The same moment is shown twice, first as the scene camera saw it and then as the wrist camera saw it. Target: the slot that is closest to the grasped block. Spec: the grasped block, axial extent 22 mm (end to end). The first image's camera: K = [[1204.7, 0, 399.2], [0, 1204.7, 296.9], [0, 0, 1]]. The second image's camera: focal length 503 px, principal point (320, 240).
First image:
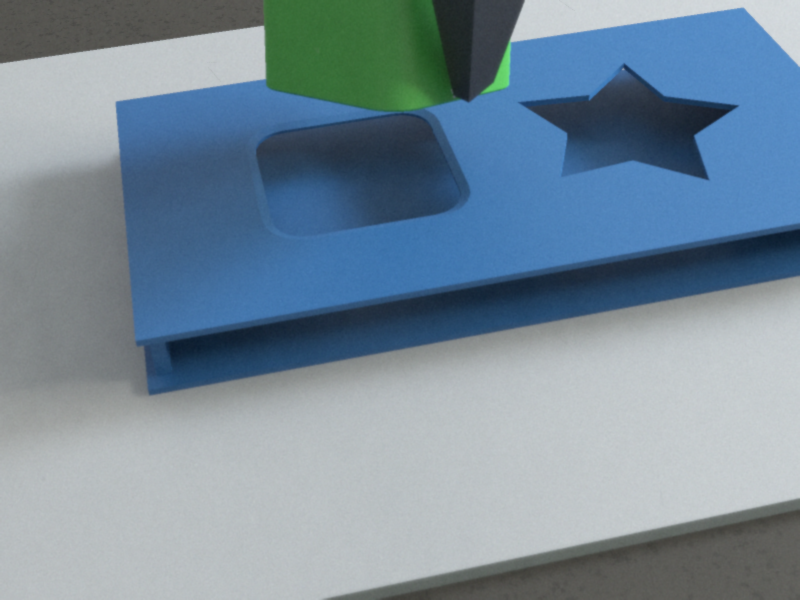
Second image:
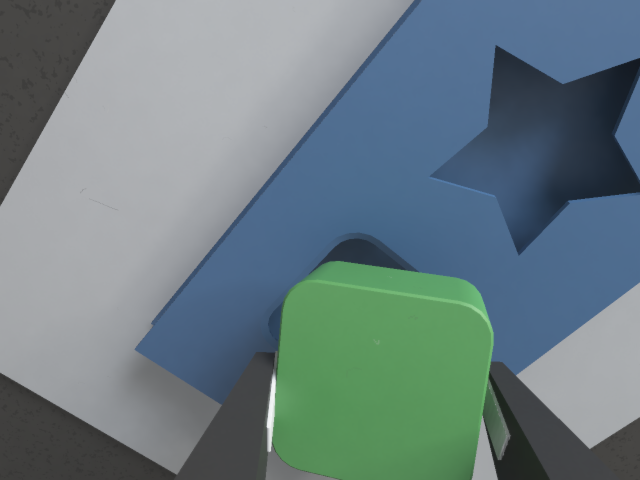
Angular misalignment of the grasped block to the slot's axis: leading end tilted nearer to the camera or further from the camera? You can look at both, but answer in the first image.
Nearer
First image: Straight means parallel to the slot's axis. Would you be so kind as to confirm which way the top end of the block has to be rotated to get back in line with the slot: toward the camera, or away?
Toward
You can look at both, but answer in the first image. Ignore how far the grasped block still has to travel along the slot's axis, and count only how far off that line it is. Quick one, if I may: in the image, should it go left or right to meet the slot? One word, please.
left
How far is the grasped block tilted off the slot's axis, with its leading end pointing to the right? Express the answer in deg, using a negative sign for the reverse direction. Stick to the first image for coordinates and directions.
-4
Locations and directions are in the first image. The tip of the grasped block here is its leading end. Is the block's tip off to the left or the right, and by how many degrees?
The left, 4°
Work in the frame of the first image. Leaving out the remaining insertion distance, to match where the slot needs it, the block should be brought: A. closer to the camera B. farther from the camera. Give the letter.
A
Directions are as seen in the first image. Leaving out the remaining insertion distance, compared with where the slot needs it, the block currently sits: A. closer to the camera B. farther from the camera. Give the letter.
B
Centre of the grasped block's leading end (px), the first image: (387, 86)
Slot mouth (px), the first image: (354, 167)
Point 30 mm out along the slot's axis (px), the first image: (345, 47)
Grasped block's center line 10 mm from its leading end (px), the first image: (388, 39)
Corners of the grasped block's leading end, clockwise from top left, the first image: (255, 86), (381, 63), (518, 86), (395, 115)
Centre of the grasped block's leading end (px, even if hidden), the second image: (386, 352)
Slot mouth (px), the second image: (360, 324)
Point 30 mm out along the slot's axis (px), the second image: (361, 402)
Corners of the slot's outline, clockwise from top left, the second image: (352, 228), (468, 319), (366, 404), (257, 329)
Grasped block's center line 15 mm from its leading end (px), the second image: (378, 377)
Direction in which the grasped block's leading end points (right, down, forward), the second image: [0.23, -0.13, 0.96]
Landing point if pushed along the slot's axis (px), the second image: (382, 306)
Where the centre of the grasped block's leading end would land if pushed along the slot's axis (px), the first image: (392, 163)
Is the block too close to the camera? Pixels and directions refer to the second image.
Yes.
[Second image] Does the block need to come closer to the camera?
No.
